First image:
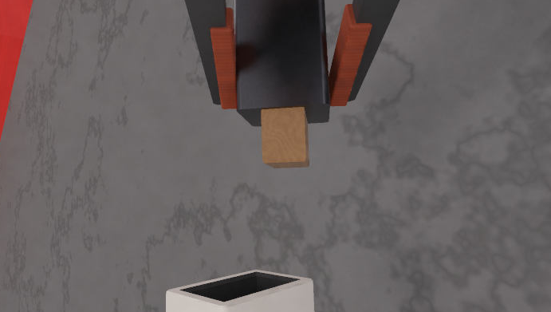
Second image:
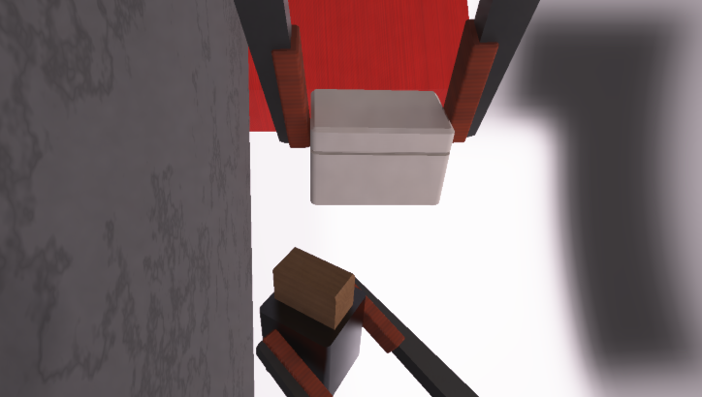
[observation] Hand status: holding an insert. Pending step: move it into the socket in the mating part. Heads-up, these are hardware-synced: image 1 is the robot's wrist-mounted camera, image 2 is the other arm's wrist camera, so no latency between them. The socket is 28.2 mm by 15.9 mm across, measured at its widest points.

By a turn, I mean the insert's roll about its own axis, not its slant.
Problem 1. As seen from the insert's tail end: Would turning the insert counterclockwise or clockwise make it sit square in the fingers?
Counterclockwise
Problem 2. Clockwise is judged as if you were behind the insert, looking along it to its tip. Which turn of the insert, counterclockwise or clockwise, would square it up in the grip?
Counterclockwise
